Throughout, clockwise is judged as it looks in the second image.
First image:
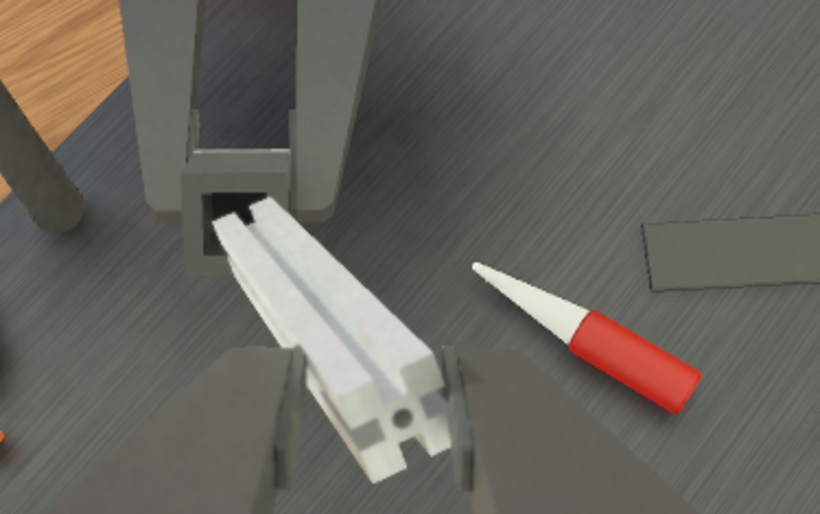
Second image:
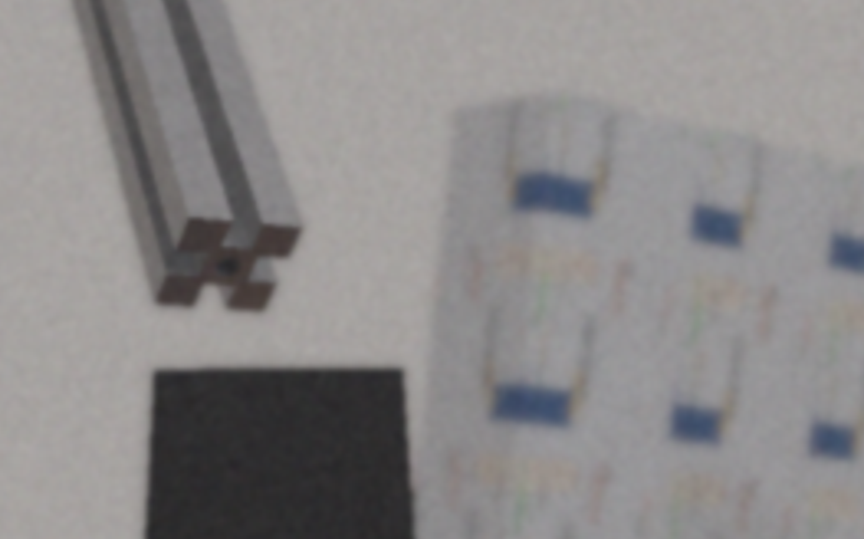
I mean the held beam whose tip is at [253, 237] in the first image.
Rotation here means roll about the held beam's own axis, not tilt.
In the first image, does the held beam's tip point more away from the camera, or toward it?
away
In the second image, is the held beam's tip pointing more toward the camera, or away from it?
toward
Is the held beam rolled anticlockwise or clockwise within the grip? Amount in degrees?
20° clockwise
